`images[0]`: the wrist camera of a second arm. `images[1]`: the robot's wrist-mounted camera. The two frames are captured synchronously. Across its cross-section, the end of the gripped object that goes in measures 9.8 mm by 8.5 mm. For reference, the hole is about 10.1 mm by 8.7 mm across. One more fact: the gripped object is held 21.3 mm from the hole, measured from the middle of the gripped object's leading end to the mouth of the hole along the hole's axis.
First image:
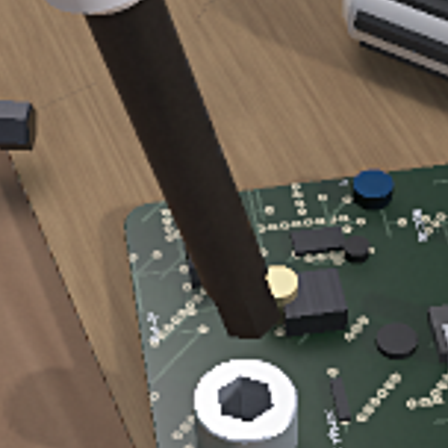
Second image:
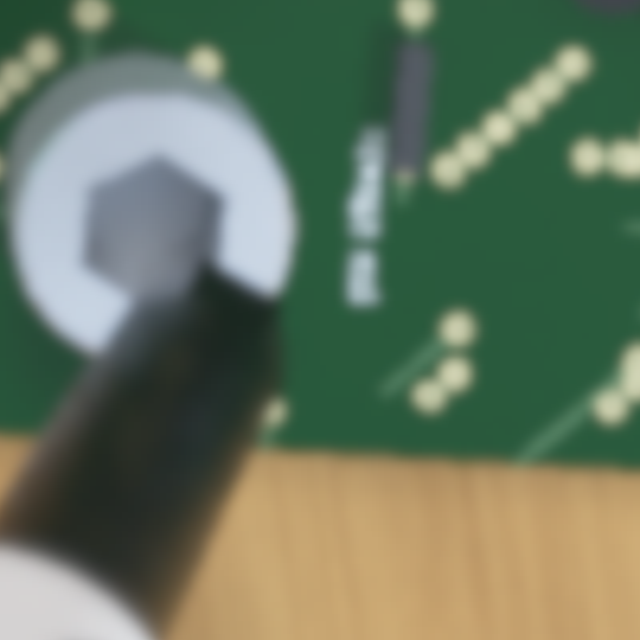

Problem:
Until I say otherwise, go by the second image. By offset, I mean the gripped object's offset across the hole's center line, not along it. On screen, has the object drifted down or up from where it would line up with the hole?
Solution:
Down
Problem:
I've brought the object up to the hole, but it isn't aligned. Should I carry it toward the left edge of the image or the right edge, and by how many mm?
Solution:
The left edge, 1.3 mm
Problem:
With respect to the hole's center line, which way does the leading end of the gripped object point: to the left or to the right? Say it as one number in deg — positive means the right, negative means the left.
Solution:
+13
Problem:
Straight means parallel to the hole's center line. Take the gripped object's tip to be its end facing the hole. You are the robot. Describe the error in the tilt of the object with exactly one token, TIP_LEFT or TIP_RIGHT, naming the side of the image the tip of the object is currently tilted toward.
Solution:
TIP_RIGHT
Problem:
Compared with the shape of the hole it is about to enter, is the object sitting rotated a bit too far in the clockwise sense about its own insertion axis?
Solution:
No
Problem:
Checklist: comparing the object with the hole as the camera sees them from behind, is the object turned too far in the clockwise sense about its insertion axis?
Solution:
No
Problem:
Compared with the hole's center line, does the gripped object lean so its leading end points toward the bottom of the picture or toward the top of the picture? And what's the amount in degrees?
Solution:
1 degree down
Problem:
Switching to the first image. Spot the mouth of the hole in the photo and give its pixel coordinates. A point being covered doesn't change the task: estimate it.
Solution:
(245, 398)
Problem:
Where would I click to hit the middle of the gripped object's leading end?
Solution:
(252, 318)
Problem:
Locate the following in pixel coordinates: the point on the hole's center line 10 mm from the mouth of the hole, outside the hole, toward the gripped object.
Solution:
(243, 360)
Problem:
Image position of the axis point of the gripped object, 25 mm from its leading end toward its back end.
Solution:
(208, 210)
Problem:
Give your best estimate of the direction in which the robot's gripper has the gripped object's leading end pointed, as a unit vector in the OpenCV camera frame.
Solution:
[0.29, 0.56, 0.78]
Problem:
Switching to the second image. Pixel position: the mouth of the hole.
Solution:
(153, 231)
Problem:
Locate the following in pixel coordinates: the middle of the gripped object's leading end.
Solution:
(209, 339)
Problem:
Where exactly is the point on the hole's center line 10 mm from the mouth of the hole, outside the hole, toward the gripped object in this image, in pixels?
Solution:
(168, 271)
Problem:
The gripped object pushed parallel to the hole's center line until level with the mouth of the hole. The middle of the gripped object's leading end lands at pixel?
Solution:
(174, 248)
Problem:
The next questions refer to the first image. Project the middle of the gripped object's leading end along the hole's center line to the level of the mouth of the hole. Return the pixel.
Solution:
(254, 402)
